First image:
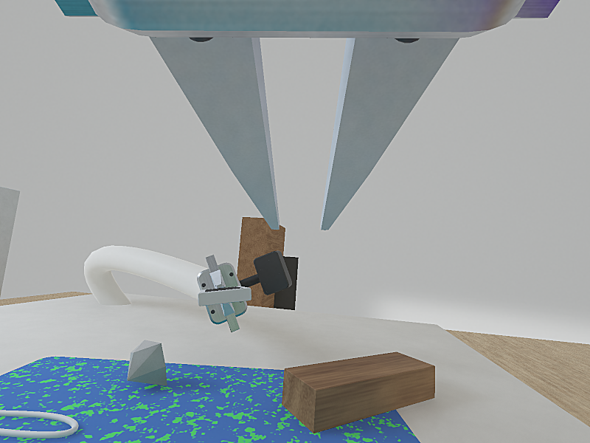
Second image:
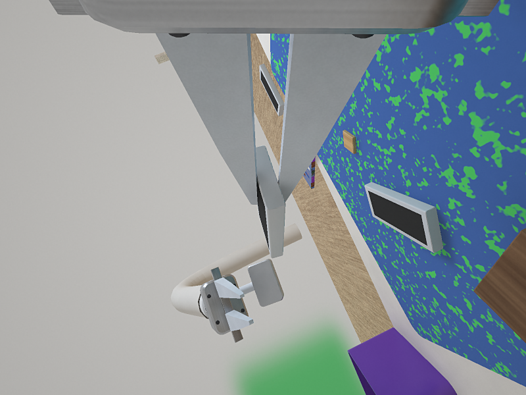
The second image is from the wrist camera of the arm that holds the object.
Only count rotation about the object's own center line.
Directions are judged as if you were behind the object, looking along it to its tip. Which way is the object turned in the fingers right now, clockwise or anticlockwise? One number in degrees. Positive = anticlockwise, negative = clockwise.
16

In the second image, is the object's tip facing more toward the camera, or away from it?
away

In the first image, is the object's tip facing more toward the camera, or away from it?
toward

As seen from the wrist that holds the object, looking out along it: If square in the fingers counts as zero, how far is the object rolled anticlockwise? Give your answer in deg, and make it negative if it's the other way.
16

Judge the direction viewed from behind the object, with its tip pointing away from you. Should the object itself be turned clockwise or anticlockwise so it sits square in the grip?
clockwise
